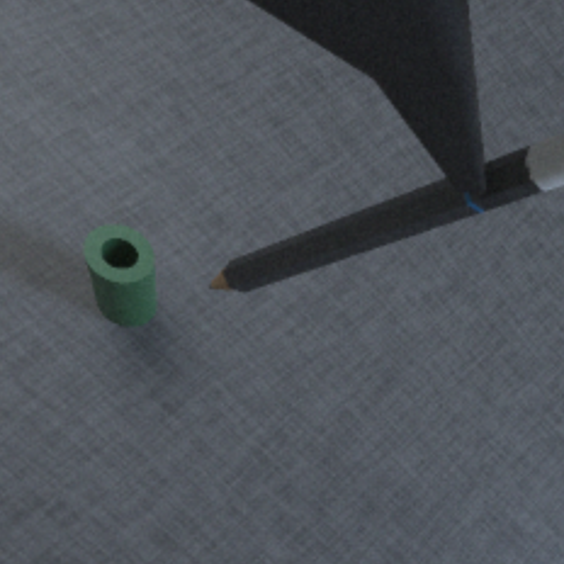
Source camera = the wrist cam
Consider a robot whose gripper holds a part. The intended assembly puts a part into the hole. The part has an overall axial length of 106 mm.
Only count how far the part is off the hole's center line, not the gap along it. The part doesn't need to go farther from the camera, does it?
Yes, it does.
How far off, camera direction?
15 mm too close to the camera.
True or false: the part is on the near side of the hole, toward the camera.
True
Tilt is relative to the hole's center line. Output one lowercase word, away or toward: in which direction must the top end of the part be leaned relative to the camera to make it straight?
away
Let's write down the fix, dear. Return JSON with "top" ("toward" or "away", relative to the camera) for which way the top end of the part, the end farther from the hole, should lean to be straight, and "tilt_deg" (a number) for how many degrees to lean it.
{"top": "away", "tilt_deg": 4}
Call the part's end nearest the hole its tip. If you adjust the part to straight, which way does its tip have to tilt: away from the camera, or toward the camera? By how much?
Toward the camera, 4 degrees
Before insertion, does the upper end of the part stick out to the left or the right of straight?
right
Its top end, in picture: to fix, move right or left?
left
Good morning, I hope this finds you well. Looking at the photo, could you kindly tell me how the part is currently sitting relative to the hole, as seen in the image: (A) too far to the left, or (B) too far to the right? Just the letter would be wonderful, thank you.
B
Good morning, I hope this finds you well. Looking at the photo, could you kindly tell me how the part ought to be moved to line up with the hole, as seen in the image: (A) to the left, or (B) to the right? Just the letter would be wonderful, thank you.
A
